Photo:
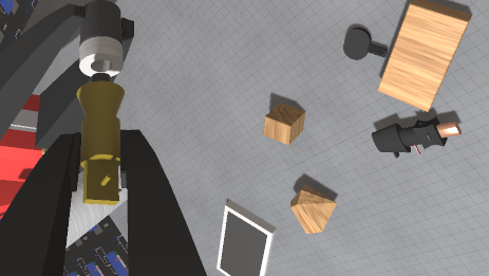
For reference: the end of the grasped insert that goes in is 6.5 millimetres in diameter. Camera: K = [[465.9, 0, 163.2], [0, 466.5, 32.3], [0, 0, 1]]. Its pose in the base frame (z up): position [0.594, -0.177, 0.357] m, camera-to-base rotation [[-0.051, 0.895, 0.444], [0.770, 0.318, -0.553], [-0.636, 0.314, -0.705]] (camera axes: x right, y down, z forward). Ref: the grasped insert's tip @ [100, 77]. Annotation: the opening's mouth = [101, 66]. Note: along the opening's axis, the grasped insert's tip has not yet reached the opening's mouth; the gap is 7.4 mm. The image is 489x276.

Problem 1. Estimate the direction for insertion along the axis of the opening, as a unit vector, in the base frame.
[-0.42, -0.66, -0.62]
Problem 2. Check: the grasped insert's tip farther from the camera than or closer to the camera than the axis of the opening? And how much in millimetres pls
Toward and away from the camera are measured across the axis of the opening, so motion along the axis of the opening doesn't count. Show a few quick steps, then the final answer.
Tip at [100, 77], opening at [101, 66]
Gap along the axis ≈ 7.4 mm
Pushed straight in, it lands at [100, 58]
Its miss has a component of 7.3 px closer to the camera
Scale that way ≈ 1.74 px/mm
Offset = 7.3 / 1.74 = 4.2 mm
Answer: Closer, 4.2 mm
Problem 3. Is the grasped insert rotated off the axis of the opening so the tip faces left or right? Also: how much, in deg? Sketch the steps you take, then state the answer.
Tip at [100, 77]
30 mm back along its center line: [101, 168]
If it were straight, that would be at [102, 168]
The difference has a component of 0.9 px left
At about 3.64 px/mm, that's 0.9 / 3.64 = 0.2 mm
Its tail end leans asin(0.2 / 30) = 0° that way
Answer: 0°
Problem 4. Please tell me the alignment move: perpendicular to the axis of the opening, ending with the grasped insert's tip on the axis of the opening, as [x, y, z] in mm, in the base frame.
[3.8, -1.1, -1.4]
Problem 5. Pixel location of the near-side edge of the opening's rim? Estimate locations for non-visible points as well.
[101, 59]
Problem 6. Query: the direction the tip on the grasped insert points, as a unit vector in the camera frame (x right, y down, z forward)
[-0.09, -0.78, 0.62]
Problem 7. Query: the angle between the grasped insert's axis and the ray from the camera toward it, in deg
57°
